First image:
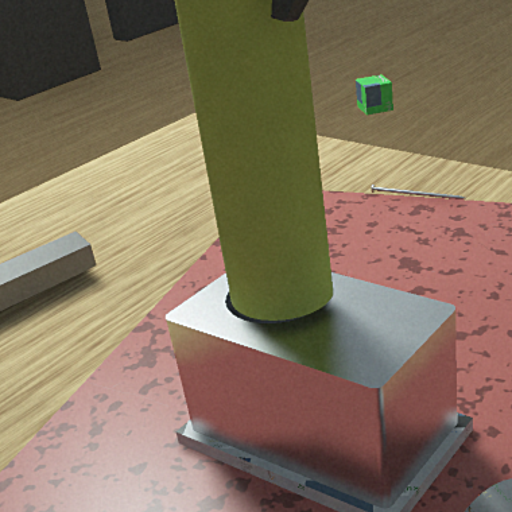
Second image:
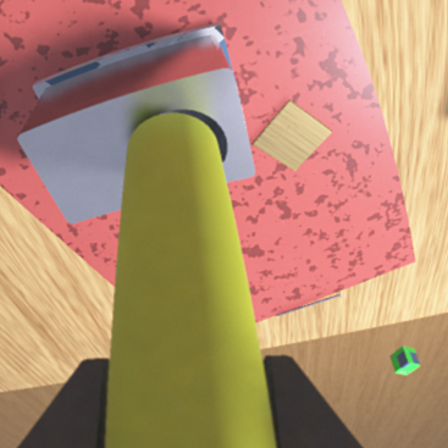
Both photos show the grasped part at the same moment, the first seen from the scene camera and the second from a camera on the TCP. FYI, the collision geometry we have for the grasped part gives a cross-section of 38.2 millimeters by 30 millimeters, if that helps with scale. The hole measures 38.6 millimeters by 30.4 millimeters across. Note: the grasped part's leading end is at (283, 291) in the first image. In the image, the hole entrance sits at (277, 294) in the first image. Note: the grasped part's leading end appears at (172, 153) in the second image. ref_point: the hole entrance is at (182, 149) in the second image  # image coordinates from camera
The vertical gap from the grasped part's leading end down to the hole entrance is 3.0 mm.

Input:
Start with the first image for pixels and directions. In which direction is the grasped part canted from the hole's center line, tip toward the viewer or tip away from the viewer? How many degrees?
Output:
0°
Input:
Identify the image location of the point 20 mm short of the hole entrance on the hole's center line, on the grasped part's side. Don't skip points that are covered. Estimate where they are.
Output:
(270, 246)
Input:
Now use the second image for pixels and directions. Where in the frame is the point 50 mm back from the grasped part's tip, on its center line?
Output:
(177, 230)
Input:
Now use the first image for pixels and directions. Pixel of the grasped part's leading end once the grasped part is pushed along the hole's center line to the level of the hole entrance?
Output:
(284, 298)
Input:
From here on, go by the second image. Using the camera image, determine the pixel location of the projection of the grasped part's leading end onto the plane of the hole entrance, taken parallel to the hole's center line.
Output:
(172, 150)
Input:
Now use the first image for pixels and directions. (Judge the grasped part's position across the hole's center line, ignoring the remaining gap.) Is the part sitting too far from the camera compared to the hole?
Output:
No
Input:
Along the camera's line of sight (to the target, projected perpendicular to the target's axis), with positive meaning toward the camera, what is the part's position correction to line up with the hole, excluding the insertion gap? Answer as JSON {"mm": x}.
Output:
{"mm": -3.5}
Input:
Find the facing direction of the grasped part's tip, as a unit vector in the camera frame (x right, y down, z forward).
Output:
[0.06, 0.83, 0.55]
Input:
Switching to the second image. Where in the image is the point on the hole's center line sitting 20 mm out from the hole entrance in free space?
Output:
(184, 175)
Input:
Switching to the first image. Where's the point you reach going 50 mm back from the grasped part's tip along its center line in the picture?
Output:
(264, 163)
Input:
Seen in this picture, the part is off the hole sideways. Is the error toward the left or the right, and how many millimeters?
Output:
Toward the right, 2.3 mm
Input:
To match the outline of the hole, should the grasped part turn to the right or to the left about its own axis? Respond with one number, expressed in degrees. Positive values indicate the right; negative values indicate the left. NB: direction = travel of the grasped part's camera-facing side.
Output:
15
